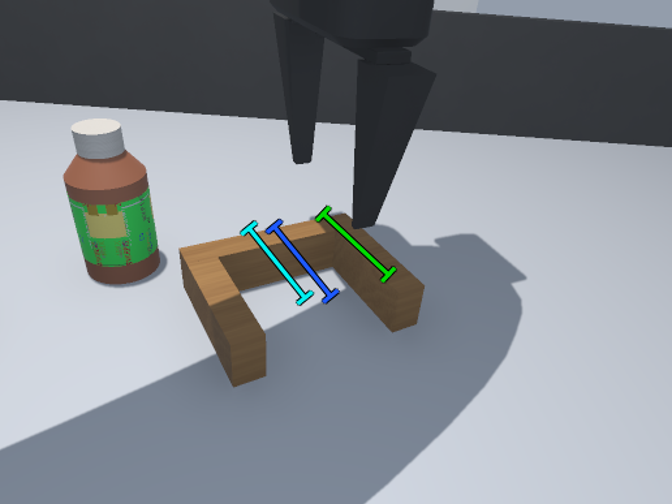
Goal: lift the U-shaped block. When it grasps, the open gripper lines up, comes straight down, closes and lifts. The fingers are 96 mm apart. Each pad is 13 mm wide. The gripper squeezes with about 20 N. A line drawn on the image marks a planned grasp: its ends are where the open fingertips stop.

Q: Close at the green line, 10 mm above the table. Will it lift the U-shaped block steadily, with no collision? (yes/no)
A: no
